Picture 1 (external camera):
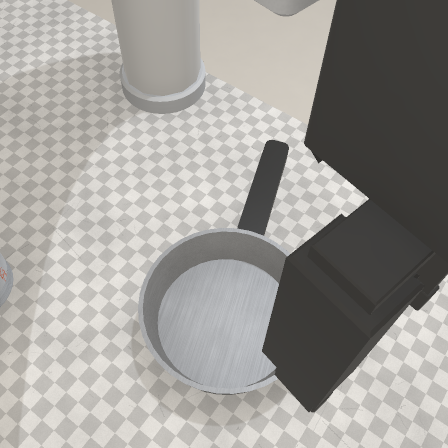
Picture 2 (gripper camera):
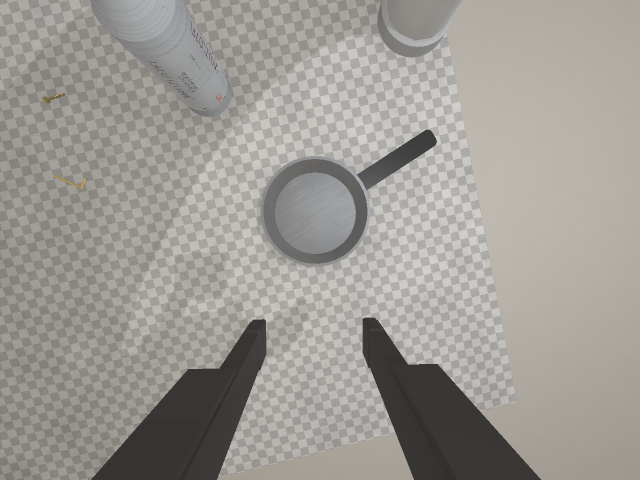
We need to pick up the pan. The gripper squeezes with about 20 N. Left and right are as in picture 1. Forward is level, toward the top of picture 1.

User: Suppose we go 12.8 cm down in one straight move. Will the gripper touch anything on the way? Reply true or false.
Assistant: false
